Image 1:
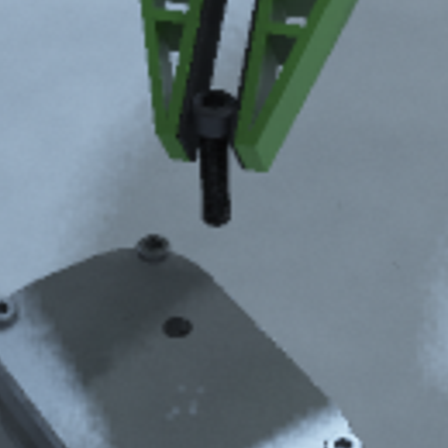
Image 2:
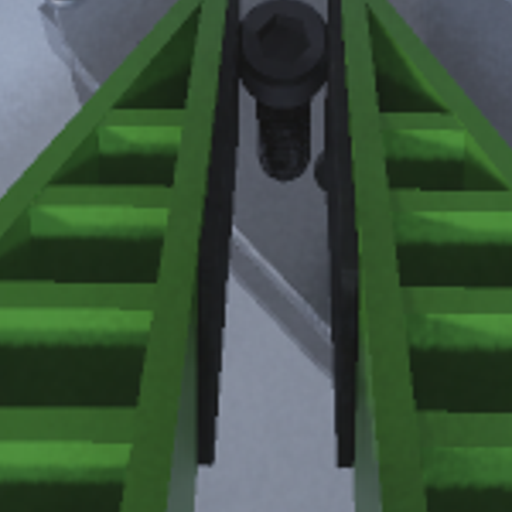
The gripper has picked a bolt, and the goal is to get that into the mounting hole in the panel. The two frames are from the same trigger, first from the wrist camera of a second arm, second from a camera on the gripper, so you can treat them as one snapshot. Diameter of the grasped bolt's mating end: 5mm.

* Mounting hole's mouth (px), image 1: (177, 327)
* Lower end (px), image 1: (216, 218)
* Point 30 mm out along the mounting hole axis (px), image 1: (170, 188)
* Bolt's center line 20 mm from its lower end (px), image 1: (213, 122)
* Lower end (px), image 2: (284, 156)
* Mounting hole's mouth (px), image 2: (337, 170)
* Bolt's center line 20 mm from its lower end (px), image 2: (283, 62)
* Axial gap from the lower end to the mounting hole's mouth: 20 mm
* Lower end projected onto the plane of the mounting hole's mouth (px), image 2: (282, 228)
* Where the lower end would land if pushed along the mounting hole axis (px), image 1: (219, 309)
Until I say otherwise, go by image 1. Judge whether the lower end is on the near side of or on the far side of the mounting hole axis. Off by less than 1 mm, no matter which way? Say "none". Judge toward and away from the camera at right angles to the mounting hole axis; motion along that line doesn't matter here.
Far side
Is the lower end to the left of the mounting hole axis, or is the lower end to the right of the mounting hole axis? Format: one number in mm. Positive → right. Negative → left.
7
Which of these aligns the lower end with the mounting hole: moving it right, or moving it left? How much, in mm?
Left, 7 mm
